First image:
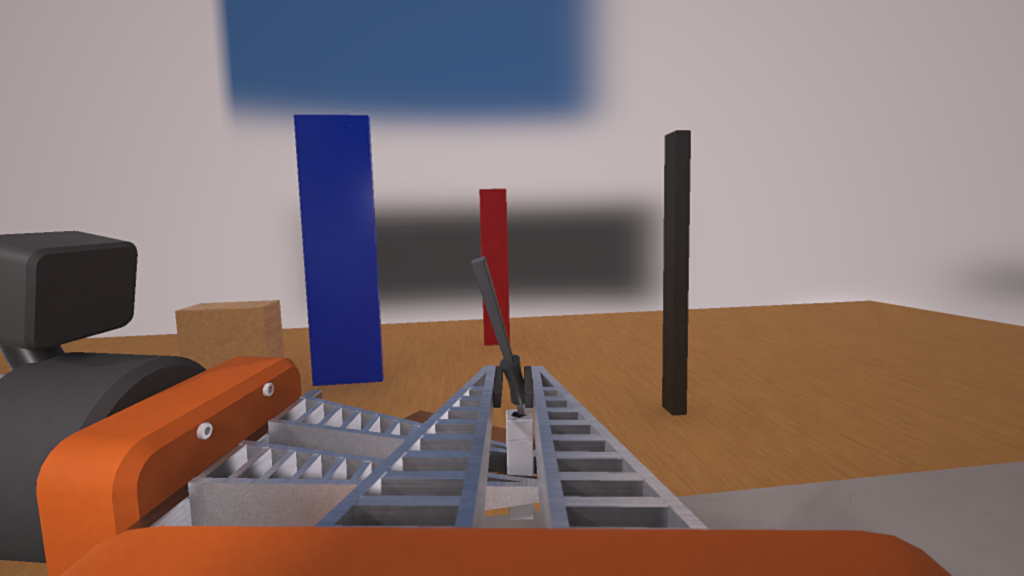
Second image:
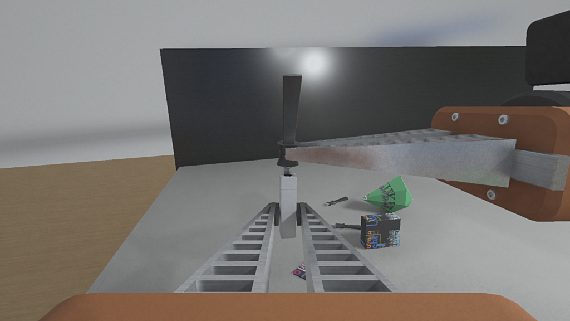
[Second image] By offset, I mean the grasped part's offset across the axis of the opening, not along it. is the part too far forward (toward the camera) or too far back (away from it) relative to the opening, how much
too far back, 2 mm
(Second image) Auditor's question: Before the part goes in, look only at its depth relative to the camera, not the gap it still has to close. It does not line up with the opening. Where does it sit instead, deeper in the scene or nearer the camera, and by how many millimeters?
Deeper in the scene, 2 mm
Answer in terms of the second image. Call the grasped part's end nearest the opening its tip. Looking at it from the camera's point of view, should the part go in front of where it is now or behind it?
front
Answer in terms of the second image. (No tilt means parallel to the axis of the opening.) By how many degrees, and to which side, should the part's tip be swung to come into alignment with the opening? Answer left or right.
2 degrees, right
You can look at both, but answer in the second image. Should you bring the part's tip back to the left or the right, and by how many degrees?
The right, 2°
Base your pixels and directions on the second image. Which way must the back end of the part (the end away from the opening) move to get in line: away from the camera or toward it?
Away from the camera
